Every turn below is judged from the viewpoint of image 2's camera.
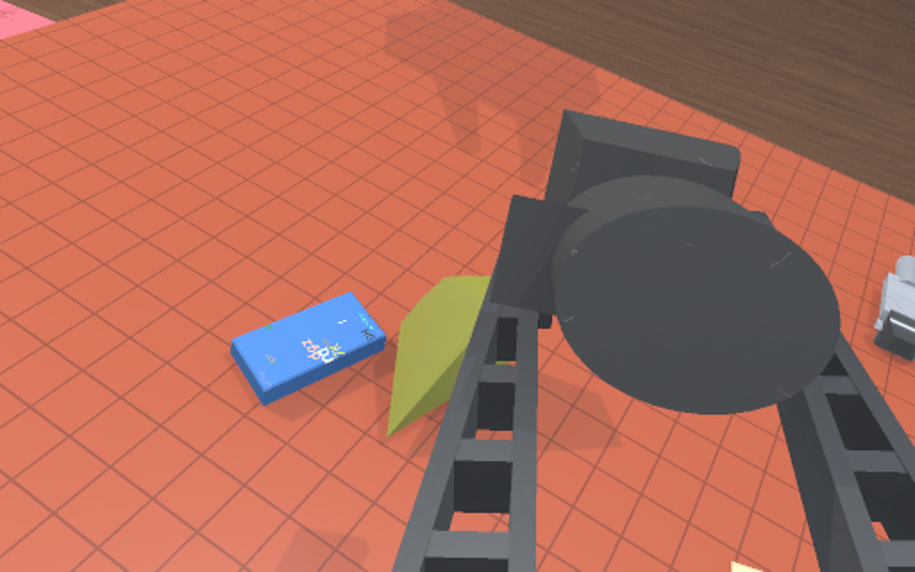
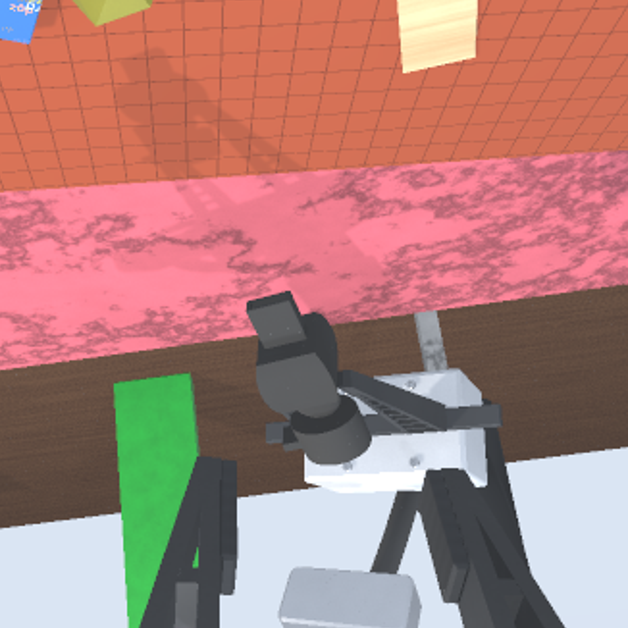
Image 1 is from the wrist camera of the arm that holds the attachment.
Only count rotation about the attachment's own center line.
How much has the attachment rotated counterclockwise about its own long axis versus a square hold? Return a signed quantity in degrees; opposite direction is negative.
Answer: +9.2
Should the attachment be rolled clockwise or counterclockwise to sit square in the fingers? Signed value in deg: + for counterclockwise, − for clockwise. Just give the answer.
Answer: -9.2
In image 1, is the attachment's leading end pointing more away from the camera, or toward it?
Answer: Away
